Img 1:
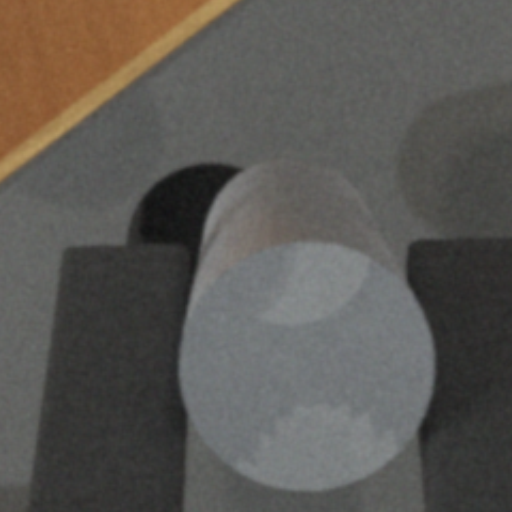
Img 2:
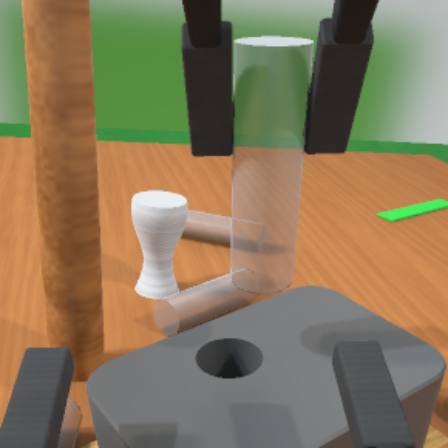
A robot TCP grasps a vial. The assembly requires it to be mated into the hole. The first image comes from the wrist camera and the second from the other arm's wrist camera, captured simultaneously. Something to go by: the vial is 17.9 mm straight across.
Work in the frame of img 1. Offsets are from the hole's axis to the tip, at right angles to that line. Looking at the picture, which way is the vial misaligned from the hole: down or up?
Up
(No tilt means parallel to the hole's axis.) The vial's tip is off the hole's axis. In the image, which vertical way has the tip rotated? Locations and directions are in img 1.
Down
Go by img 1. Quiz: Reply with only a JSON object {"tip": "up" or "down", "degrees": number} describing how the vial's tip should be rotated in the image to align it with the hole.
{"tip": "up", "degrees": 2}
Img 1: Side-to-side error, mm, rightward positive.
9.3 mm
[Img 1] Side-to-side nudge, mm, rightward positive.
-9.3 mm
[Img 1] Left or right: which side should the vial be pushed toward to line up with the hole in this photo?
left
